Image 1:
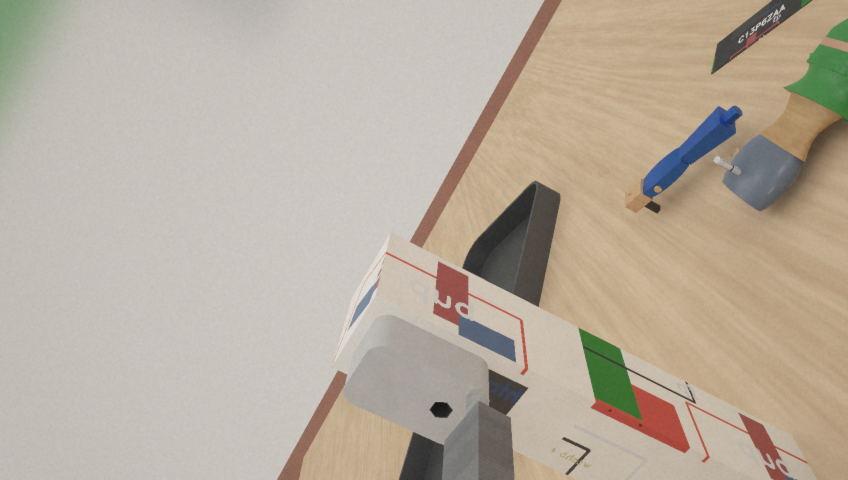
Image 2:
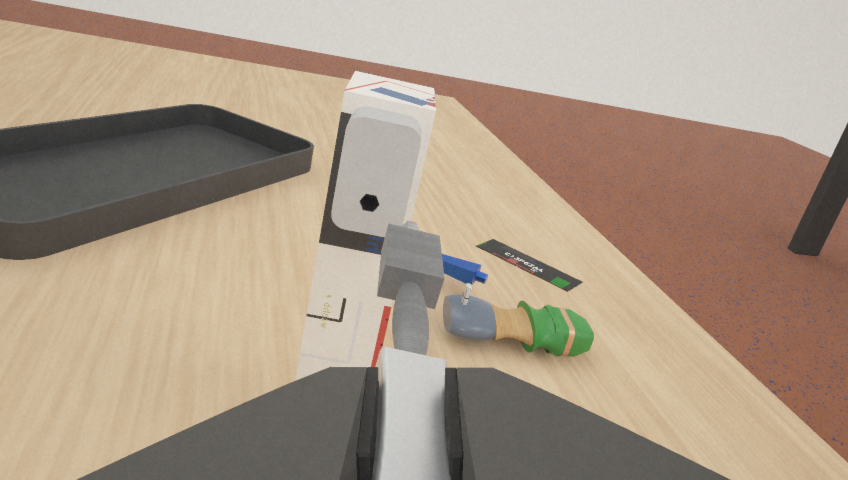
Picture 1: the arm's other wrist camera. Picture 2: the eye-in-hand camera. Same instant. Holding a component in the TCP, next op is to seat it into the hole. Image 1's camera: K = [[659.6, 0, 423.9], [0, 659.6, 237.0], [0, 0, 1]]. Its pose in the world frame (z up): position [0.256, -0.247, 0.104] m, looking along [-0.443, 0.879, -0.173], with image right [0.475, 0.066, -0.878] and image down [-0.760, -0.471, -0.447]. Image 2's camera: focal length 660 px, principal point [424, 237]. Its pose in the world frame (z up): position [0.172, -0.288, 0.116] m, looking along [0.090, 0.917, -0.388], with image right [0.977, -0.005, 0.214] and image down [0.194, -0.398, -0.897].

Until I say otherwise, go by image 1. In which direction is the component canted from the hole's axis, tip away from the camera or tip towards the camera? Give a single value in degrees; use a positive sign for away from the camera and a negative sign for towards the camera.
1
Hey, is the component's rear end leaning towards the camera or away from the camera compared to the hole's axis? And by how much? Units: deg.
towards, 1 degree
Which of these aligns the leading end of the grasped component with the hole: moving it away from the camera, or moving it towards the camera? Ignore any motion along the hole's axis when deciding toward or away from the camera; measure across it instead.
away
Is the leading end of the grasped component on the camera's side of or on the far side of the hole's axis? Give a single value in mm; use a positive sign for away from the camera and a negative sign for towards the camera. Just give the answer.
-7.8
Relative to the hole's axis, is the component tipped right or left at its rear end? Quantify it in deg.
0 degrees
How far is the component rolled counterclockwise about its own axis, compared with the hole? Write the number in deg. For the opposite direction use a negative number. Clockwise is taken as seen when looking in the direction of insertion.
-3
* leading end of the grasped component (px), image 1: [477, 396]
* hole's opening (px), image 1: [441, 410]
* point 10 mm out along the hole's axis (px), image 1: [438, 446]
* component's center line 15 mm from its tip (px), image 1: [477, 454]
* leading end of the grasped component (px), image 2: [410, 228]
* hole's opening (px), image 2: [369, 202]
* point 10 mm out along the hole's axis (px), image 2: [366, 219]
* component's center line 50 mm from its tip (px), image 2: [410, 345]
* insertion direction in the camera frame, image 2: [0.00, -0.40, 0.92]
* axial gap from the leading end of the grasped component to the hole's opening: 4.2 mm
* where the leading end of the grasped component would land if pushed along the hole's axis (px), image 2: [410, 221]
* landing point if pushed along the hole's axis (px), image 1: [477, 381]
